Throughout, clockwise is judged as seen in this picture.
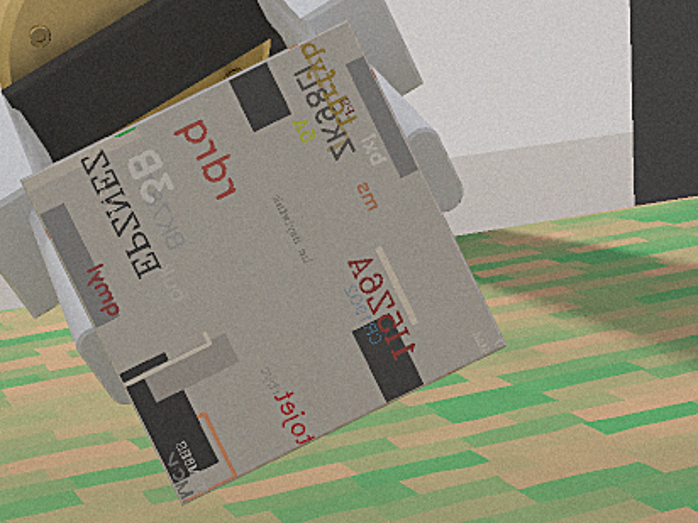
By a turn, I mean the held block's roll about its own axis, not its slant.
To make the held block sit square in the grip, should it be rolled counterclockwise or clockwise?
Counterclockwise
